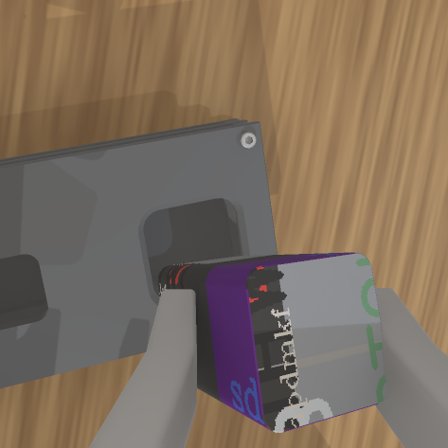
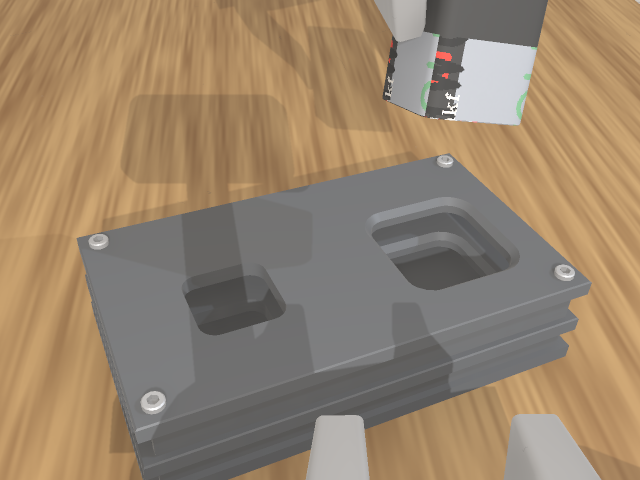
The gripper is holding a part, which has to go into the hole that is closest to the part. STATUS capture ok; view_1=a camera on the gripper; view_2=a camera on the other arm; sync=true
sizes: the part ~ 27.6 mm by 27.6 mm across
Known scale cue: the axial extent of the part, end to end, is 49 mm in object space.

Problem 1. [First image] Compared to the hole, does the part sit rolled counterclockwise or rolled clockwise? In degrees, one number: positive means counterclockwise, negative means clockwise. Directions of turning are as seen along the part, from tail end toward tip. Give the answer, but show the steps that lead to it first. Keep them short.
Across its tip, its midline runs from [204, 260] to [217, 367]
Matched to the hole, that would run from [198, 261] to [223, 365]
So it's rolled about 7° clockwise
Answer: -7
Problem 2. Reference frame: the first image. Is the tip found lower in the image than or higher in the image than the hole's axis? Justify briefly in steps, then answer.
Tip at [210, 312], hole at [196, 251]
Gap along the axis ≈ 45.0 mm
Pushed straight in, it lands at [180, 261]
Its miss has a component of 8.3 px down in the image
Scale that way ≈ 2.76 px/mm
Offset = 8.3 / 2.76 = 3.0 mm
Answer: lower
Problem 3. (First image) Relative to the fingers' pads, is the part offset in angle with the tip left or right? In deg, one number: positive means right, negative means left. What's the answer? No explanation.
-21
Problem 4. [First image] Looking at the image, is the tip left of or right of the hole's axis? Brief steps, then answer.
Tip at [210, 312], hole at [196, 251]
Gap along the axis ≈ 45.0 mm
Pushed straight in, it lands at [180, 261]
Its miss has a component of 16.2 px left
Scale that way ≈ 2.79 px/mm
Offset = 16.2 / 2.79 = 5.8 mm
Answer: left
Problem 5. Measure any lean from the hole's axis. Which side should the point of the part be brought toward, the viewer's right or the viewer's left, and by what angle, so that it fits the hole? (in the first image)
The viewer's right, 11°
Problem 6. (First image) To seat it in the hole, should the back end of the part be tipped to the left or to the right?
left
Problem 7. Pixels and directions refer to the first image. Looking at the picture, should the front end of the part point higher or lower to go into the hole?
higher
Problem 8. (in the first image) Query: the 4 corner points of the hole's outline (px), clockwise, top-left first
[140, 214], [236, 195], [249, 286], [157, 308]
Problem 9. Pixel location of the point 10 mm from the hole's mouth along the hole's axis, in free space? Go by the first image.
[203, 260]
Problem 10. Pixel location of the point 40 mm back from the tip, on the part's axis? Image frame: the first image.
[293, 330]
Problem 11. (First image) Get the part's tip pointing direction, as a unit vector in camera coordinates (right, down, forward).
[-0.38, 0.18, 0.91]
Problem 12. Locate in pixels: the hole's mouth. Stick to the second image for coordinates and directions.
[440, 239]
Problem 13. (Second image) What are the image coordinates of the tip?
[448, 111]
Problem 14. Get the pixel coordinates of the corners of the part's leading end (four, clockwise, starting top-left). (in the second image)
[377, 97], [468, 105], [525, 126], [424, 118]
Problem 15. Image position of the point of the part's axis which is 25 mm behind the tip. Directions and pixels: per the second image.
[468, 8]
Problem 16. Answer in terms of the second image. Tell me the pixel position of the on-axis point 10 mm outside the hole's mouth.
[445, 212]
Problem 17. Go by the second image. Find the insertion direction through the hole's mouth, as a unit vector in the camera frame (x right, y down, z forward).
[-0.03, 0.78, 0.62]
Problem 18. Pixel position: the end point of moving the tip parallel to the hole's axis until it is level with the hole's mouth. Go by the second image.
[426, 248]
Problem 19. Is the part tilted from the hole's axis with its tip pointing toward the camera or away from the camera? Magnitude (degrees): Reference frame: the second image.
toward, 20 degrees
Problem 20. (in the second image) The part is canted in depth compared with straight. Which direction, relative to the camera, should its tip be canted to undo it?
Away from the camera
